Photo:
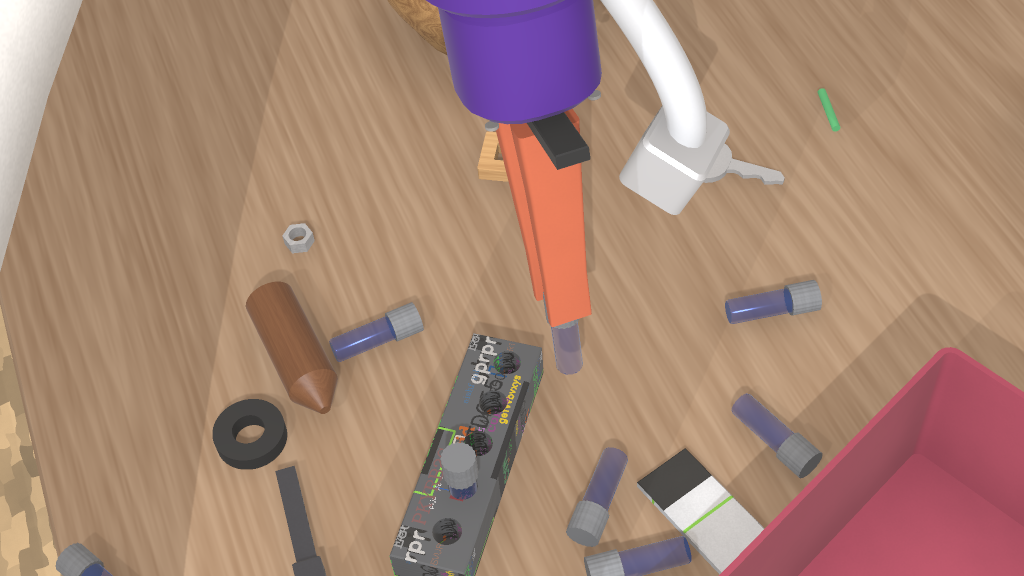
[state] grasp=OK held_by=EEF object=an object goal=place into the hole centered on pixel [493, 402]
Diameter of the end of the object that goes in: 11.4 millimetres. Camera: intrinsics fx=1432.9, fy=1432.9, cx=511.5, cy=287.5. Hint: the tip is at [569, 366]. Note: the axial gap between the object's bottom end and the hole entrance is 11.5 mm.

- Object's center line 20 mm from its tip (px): [565, 332]
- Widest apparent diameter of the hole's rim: 28 px
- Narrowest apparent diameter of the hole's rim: 24 px
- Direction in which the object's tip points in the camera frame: [0.12, 0.75, 0.66]
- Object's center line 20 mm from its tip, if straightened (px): [568, 339]
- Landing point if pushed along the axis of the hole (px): [570, 381]

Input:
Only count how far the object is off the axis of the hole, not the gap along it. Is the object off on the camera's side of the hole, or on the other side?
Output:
the other side

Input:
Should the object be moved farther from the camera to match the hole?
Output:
No

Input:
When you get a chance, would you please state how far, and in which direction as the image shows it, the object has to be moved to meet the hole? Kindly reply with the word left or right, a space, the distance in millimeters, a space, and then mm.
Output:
left 34.1 mm

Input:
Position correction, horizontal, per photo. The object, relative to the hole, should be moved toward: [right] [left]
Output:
Left

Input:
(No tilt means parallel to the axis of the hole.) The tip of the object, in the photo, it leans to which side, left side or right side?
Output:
right

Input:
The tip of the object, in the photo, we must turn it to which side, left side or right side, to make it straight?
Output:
left

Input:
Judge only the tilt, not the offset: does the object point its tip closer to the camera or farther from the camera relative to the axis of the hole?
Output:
Closer
